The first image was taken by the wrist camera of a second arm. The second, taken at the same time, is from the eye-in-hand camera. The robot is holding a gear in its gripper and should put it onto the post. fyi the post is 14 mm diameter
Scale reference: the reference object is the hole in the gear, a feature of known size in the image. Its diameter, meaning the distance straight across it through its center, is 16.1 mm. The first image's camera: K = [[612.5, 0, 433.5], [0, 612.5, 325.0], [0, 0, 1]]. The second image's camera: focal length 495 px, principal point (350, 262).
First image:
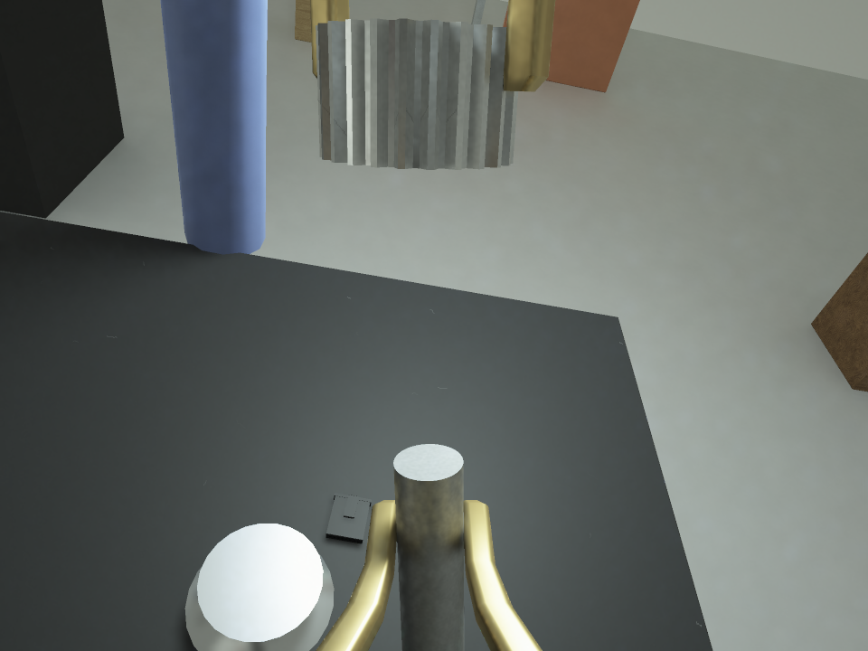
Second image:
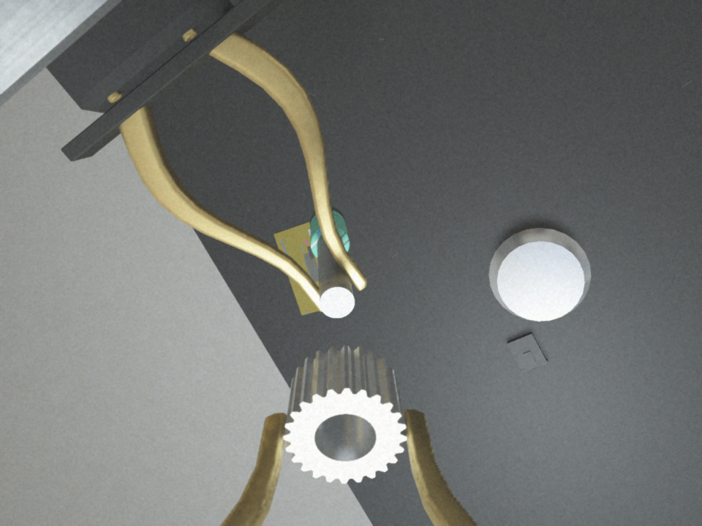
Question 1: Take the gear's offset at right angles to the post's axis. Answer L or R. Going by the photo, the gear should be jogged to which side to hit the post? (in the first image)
R

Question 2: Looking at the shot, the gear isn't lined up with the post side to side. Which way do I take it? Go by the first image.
Right

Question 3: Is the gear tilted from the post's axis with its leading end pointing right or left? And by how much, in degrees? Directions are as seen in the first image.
3° left

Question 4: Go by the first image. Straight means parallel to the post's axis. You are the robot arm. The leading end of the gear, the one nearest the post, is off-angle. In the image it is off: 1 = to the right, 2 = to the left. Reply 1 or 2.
2

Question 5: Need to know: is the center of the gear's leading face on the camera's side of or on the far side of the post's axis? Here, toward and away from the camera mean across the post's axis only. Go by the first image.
Camera's side

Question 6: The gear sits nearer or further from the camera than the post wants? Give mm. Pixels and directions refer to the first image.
Nearer, 2.8 mm.

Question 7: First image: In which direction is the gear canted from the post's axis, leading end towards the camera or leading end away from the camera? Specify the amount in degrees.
2° away

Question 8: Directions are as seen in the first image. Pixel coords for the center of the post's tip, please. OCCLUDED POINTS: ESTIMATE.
(428, 461)

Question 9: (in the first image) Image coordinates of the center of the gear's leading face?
(416, 158)

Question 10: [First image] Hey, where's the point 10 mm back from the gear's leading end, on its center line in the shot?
(418, 93)

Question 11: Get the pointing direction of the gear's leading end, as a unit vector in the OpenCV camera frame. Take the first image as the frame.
[-0.03, 0.94, 0.35]

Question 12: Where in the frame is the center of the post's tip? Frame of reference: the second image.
(337, 302)

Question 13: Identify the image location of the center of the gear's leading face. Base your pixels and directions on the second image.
(344, 390)

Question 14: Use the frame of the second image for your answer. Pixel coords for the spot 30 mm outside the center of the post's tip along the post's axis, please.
(342, 344)

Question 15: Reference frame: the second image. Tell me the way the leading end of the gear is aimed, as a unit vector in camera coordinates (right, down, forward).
[-0.02, -0.41, 0.91]

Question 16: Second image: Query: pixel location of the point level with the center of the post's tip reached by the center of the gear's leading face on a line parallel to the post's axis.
(334, 297)

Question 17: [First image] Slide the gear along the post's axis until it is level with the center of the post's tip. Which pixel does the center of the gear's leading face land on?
(425, 469)
